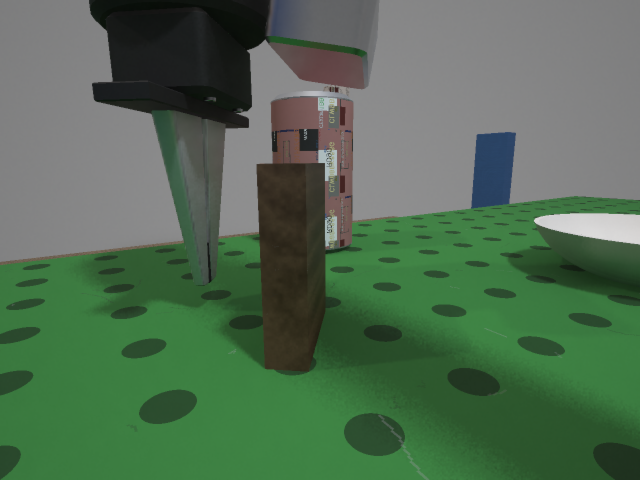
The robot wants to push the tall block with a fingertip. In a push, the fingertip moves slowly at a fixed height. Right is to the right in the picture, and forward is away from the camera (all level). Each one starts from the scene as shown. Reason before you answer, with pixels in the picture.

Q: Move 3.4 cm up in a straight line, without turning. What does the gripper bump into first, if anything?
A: Path of the gripper's tip: [205, 282] to [200, 214]
Height above the table: 1.3 cm to 4.7 cm
Nothing is in the way.
Answer: Nothing

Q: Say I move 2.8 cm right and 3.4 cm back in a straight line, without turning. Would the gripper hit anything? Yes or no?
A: Path of the gripper's tip: [205, 282] to [248, 308]
Height above the table: 1.3 cm to 1.3 cm
Nothing is in the way.
Answer: No
